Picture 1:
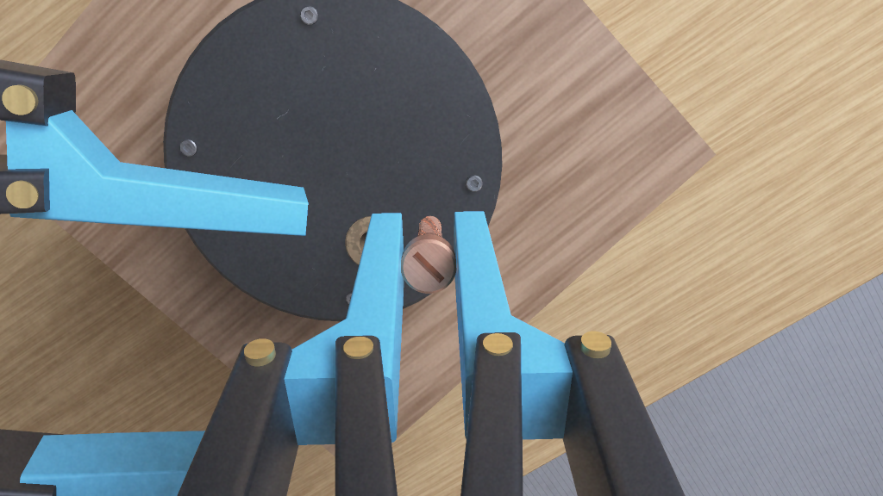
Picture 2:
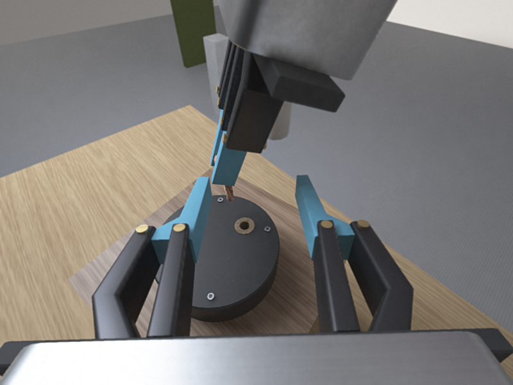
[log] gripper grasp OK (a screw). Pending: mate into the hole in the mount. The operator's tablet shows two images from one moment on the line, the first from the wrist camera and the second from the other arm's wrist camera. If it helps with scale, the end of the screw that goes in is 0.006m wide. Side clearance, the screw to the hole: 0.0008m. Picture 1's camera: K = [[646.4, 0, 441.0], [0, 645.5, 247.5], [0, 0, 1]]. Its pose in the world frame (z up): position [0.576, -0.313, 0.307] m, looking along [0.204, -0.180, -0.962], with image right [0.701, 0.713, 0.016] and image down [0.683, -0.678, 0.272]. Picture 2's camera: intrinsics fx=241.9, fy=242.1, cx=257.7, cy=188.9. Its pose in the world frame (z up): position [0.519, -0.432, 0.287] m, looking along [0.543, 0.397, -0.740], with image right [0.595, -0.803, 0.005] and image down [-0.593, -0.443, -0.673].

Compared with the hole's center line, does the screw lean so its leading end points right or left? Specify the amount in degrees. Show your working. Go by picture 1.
Leading end at (430, 226)
30 mm back along its center line: (429, 253)
If it were straight, that would be at (430, 259)
The difference has a component of 0.9 px left
At about 4.56 px/mm, that's 0.9 / 4.56 = 0.2 mm
Its back end leans asin(0.2 / 30) = 0° that way
Answer: 0 degrees

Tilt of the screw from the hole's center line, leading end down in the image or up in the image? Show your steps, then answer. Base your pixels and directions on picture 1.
Leading end at (430, 226)
30 mm back along its center line: (429, 253)
If it were straight, that would be at (430, 259)
The difference has a component of 5.9 px up in the image
At about 4.37 px/mm, that's 5.9 / 4.37 = 1.4 mm
Its back end leans asin(1.4 / 30) = 3° that way, so its leading end points down in the image
Answer: down

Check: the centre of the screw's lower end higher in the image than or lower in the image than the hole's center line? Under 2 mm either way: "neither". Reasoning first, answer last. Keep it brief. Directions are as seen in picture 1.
Leading end at (430, 226), hole at (372, 243)
Gap along the axis ≈ 14.7 mm
Pushed straight in, it lands at (430, 214)
Its miss has a component of 29.4 px up in the image
Scale that way ≈ 3.37 px/mm
Offset = 29.4 / 3.37 = 8.7 mm
Answer: higher
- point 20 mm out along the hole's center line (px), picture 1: (365, 264)
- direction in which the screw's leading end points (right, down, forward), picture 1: [-0.01, -0.23, 0.97]
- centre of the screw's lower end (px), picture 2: (230, 198)
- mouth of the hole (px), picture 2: (244, 225)
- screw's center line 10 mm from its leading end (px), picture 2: (228, 190)
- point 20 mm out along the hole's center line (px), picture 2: (243, 209)
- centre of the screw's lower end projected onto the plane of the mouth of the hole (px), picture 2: (231, 210)
